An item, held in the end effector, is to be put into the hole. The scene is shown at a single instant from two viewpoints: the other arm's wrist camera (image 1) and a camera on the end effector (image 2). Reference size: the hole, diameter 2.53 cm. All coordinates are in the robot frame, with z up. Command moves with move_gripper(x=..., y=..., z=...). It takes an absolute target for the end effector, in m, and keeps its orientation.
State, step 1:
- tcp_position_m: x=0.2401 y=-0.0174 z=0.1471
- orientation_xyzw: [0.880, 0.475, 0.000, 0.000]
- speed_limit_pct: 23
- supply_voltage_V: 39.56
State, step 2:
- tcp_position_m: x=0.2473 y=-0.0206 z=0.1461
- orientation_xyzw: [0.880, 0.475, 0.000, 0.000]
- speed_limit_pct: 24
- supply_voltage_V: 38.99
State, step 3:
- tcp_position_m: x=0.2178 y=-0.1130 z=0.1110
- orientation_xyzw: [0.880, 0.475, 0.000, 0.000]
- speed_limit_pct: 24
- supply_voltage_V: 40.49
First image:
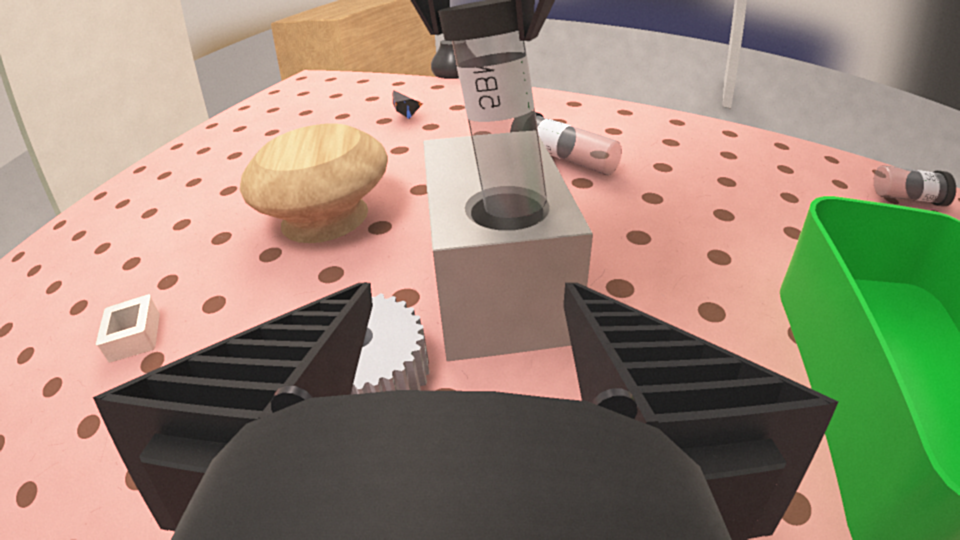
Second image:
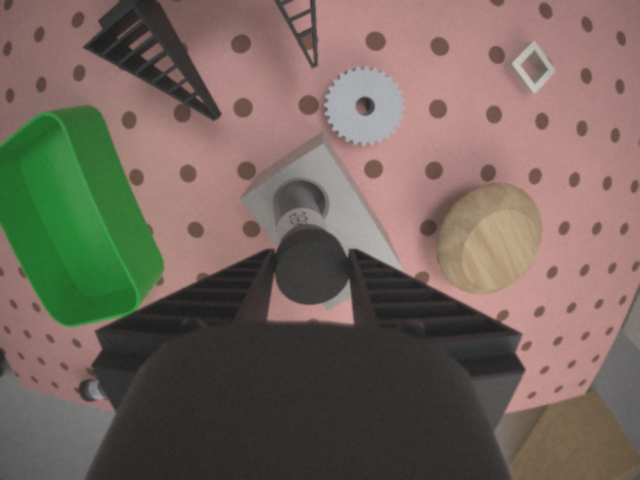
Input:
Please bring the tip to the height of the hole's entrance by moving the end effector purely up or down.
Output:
move_gripper(x=0.2178, y=-0.1130, z=0.1092)

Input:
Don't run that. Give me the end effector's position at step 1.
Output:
x=0.2401 y=-0.0174 z=0.1471
